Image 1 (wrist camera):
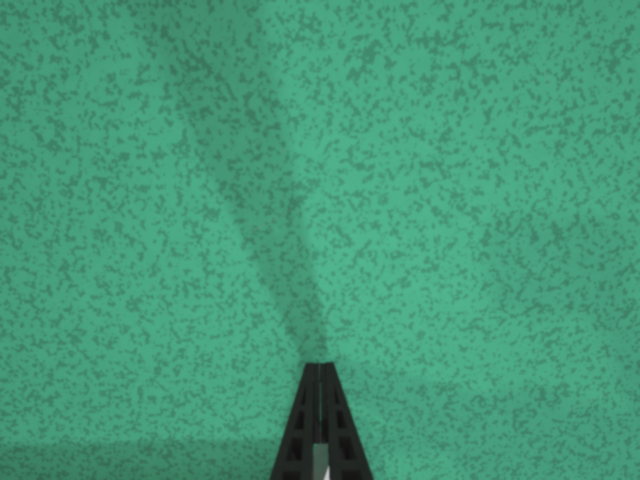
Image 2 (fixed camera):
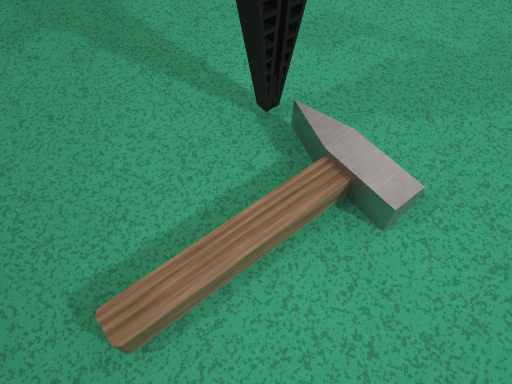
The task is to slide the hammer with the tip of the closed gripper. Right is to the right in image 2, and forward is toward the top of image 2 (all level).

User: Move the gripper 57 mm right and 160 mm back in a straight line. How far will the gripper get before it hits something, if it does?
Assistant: About 63 mm
